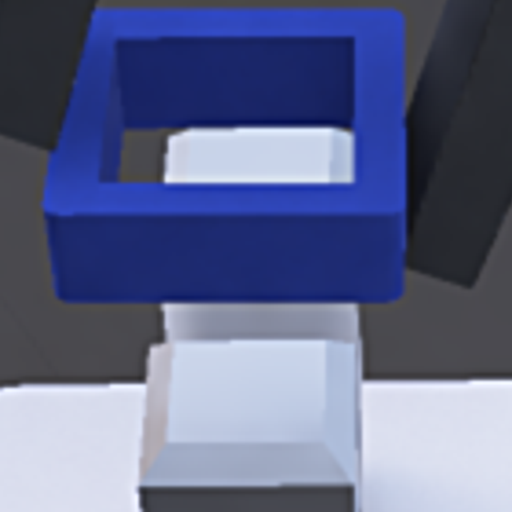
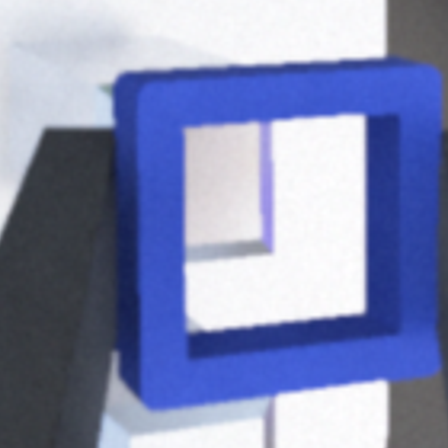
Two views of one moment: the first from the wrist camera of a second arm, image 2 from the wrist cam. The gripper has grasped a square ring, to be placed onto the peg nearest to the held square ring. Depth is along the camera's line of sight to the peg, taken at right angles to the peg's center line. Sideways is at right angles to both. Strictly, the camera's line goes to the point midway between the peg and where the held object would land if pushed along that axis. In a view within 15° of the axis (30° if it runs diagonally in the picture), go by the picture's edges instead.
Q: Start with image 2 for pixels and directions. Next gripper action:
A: It's lined up and straight, so guide it straight on.
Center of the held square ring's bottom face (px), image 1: [235, 199]
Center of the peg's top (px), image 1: [247, 390]
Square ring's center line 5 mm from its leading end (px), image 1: [231, 128]
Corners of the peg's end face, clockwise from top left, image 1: [174, 341], [326, 340], [323, 441], [165, 443]
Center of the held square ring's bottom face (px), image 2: [262, 215]
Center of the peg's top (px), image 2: [194, 176]
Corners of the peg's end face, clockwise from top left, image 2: [127, 112], [259, 103], [260, 238], [129, 251]
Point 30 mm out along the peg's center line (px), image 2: [348, 262]
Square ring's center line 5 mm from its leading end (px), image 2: [288, 230]
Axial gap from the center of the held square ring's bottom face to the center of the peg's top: 15 mm
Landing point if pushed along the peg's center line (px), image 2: [194, 176]
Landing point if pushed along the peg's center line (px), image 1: [248, 390]
